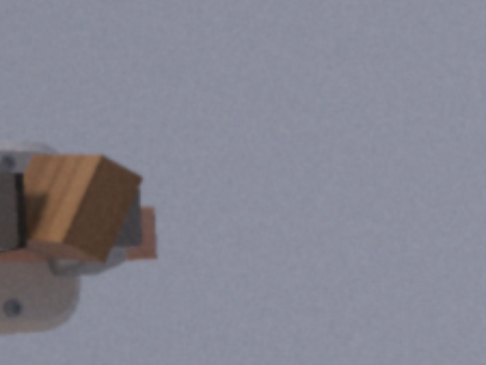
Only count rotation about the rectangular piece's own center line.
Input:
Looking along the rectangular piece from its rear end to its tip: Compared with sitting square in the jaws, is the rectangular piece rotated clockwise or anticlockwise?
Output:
Anticlockwise

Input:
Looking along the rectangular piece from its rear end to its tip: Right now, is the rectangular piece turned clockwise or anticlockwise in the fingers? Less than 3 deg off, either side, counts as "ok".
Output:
Anticlockwise

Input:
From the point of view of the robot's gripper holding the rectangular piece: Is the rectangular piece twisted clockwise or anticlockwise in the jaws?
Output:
Anticlockwise
